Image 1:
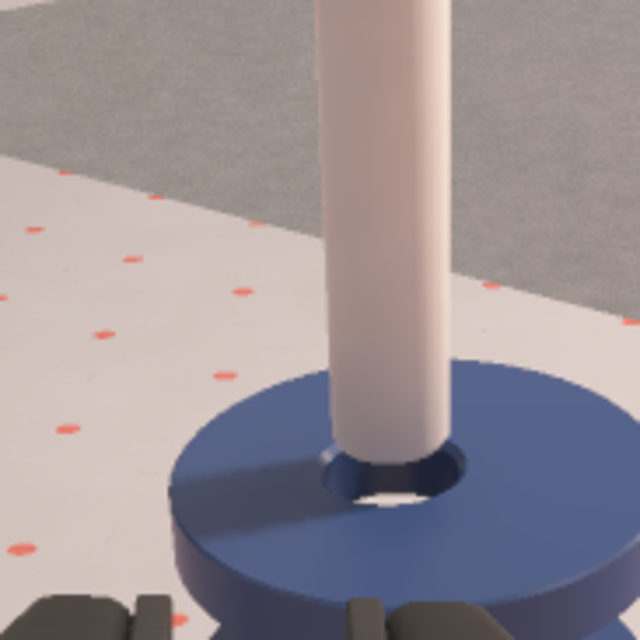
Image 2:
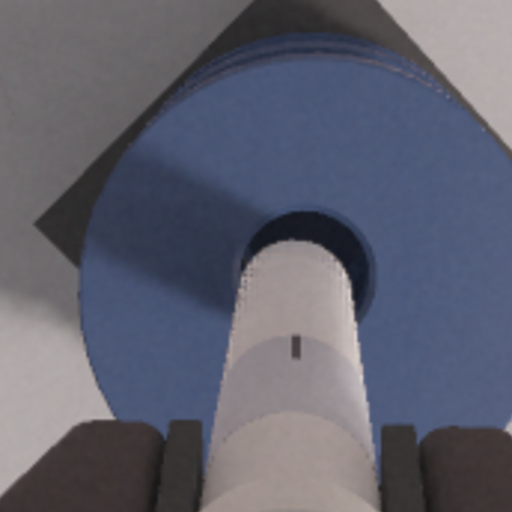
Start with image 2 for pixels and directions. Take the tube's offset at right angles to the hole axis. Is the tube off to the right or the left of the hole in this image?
The left

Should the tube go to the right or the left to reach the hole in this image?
The right

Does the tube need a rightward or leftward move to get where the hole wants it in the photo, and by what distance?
Rightward, 1 mm

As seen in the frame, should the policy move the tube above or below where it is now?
Above

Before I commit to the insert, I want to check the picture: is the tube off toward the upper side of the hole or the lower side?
It's off toward the lower side in the picture.

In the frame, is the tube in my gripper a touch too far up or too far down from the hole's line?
down
